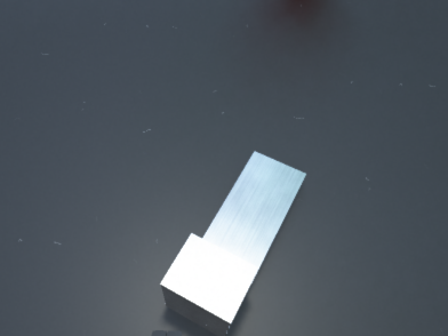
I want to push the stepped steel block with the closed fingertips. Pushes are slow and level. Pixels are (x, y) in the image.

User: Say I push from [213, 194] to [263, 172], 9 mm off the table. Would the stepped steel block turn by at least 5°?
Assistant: Yes

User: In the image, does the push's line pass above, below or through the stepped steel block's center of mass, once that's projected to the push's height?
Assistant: Above it

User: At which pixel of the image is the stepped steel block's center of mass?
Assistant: [227, 256]
